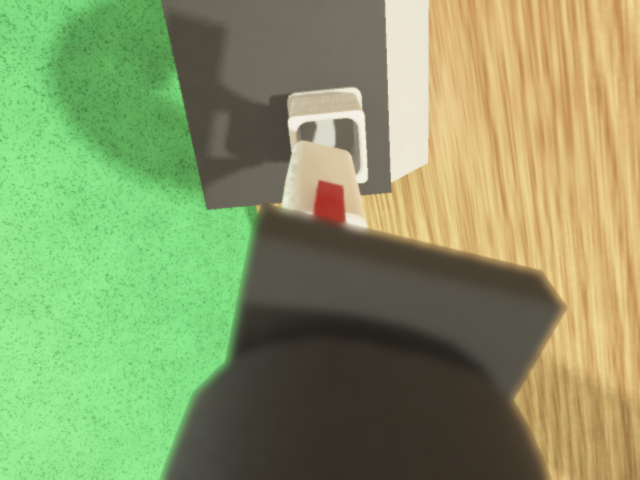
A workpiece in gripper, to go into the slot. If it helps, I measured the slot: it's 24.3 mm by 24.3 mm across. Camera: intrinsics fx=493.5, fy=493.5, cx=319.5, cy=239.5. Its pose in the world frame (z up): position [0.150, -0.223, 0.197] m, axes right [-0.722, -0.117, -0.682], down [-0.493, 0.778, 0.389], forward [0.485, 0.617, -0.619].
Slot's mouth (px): (329, 151)
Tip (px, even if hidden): (317, 172)
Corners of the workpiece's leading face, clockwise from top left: (297, 140), (351, 153), (337, 202), (285, 191)
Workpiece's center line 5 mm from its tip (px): (318, 177)
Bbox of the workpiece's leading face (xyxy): [285, 140, 351, 202]
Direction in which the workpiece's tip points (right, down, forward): [-0.01, -0.45, 0.89]
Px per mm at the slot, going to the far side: 2.5
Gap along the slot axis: 12 mm
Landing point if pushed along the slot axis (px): (317, 163)
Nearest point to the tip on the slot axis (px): (329, 160)

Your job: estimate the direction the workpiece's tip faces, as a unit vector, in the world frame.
[0.67, 0.20, -0.72]

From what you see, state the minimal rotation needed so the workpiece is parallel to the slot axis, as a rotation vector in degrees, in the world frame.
[0, 0, 0]

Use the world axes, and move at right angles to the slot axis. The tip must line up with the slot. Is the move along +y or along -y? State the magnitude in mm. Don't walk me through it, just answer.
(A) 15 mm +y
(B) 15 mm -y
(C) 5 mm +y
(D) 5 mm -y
D

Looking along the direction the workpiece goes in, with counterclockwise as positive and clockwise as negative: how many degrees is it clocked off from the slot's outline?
-19°

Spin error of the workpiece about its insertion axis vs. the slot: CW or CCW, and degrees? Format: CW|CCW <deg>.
CW 19

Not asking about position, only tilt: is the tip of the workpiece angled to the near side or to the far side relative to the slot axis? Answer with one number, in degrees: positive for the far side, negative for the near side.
0

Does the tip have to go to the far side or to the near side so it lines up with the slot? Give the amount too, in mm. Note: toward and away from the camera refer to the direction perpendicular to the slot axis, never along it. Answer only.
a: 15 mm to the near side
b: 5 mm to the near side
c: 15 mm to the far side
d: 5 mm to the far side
b
